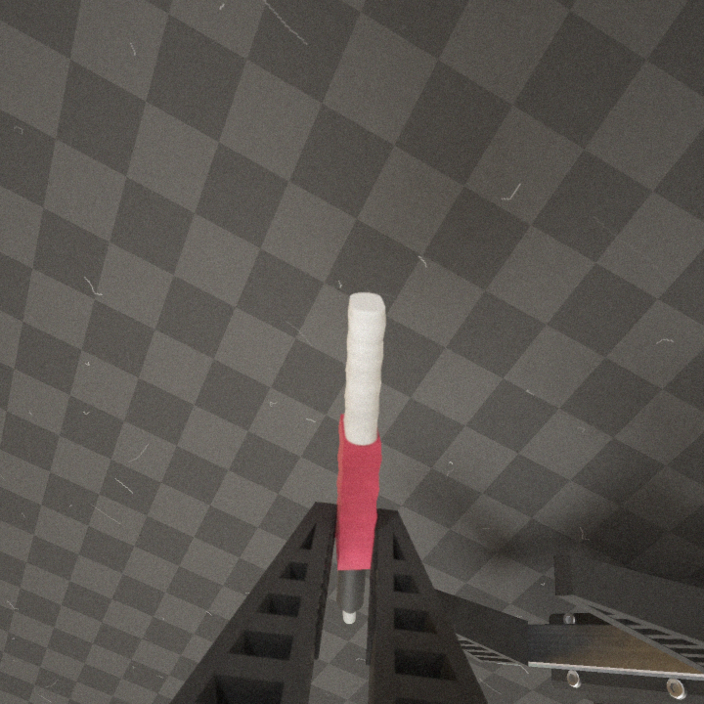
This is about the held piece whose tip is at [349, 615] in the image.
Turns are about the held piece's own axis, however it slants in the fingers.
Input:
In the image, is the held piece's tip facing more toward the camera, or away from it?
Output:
away

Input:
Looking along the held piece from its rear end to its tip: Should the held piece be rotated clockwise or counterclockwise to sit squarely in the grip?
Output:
clockwise
